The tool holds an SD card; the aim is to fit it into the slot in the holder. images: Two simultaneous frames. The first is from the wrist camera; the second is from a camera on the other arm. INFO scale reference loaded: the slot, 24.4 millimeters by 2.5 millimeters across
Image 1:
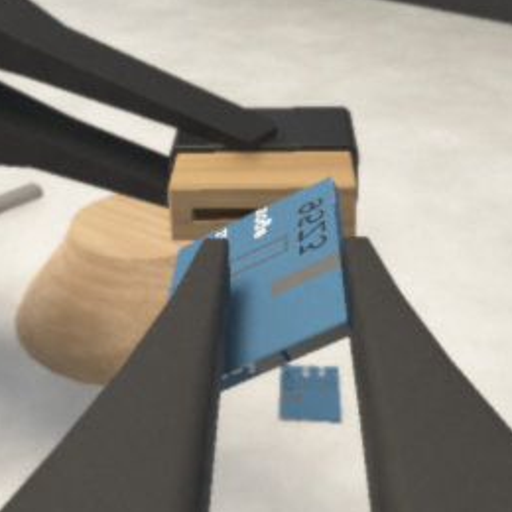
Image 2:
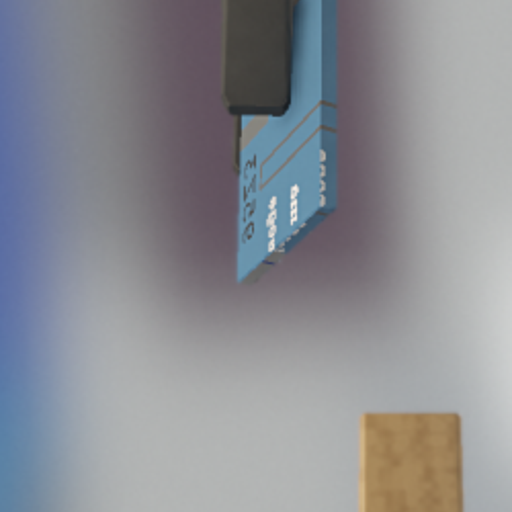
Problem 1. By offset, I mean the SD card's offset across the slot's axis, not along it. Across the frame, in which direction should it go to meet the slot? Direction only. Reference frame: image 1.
right

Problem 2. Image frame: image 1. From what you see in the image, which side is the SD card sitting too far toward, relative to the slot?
The left

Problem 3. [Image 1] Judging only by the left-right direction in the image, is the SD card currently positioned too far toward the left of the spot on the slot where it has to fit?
Yes

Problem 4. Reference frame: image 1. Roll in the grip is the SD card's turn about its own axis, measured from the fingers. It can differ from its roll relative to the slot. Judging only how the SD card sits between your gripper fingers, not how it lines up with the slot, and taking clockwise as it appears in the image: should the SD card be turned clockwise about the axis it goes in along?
Yes

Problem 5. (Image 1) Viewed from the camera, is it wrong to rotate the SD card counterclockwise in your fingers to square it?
Yes

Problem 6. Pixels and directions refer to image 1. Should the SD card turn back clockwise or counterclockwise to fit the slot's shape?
clockwise

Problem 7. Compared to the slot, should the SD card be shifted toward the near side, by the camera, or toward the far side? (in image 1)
Toward the far side, 14.6 mm.
